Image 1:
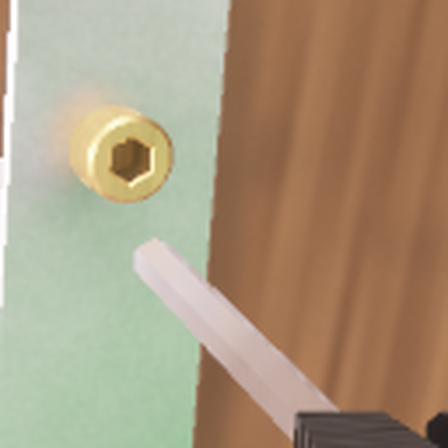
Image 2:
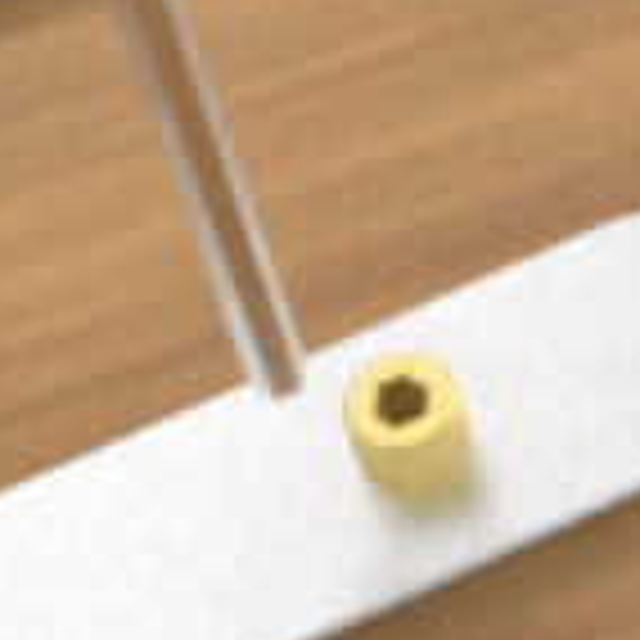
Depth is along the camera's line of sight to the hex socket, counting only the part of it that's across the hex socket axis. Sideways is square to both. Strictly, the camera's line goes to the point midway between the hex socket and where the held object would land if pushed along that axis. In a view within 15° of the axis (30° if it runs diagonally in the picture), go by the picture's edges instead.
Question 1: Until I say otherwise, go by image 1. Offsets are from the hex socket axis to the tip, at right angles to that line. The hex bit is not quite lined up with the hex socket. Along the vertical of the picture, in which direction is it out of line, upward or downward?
Downward
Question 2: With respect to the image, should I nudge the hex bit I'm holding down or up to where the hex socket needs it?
up
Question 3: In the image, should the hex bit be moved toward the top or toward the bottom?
Top
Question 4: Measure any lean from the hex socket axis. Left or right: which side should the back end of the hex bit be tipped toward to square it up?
Right
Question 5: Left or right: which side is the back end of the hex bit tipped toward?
Left
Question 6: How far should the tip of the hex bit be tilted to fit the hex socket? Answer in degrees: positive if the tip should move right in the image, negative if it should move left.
-5°
